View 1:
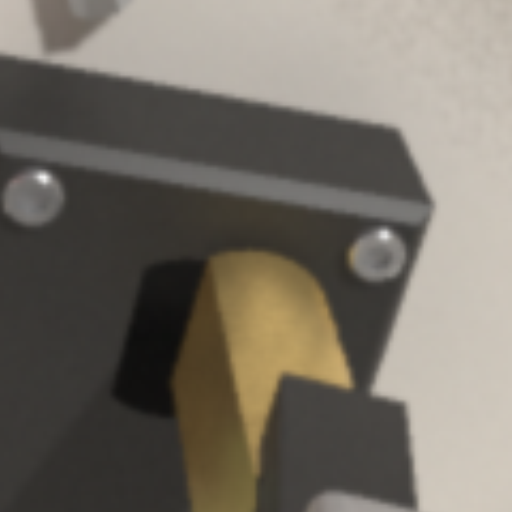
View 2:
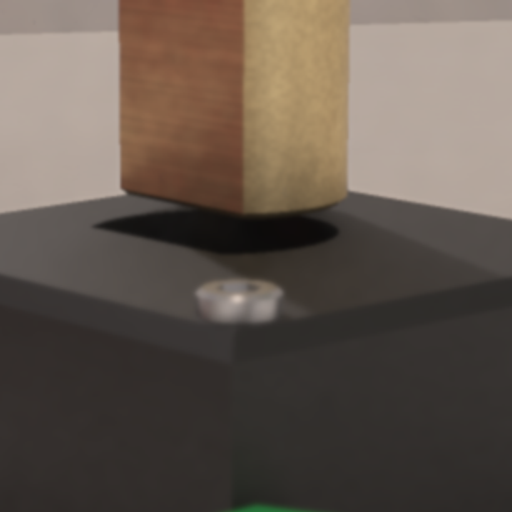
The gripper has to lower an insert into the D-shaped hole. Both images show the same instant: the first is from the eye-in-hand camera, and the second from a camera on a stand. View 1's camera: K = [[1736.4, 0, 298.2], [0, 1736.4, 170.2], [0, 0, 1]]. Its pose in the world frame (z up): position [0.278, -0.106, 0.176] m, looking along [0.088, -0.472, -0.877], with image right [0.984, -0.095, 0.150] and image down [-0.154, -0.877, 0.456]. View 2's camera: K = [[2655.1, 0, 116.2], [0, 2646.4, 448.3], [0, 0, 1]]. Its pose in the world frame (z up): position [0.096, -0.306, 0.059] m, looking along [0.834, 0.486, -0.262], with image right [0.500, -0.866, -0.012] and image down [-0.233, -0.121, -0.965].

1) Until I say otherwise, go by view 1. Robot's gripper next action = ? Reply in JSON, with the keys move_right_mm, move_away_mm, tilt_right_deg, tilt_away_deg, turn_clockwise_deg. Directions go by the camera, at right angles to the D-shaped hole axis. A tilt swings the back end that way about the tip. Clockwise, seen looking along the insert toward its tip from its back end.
{"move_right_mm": -6.3, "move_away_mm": 1.4, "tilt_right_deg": 0, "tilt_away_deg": 0, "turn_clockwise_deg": -1}
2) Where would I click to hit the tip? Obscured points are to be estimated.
[239, 325]
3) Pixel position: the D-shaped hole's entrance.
[181, 340]
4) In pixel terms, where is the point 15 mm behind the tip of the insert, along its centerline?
[258, 408]
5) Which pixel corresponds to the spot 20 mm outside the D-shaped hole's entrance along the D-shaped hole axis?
[200, 453]
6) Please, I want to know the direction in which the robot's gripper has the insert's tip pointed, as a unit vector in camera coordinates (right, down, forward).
[-0.15, -0.46, 0.88]
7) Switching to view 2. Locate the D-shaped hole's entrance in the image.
[212, 231]
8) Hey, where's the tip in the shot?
[230, 199]
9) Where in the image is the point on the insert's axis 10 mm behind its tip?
[231, 76]
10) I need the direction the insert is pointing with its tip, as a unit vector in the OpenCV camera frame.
[0.01, 0.96, 0.26]
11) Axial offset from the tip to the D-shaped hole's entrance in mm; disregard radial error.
1.5 mm
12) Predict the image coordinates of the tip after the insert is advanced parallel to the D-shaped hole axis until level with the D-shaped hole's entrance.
[230, 217]
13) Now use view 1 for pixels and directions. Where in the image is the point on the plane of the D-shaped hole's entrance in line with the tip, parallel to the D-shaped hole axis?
[237, 318]
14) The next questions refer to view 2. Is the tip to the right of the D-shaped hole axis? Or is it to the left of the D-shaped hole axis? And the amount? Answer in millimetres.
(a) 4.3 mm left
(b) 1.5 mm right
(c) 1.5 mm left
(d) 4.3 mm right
b
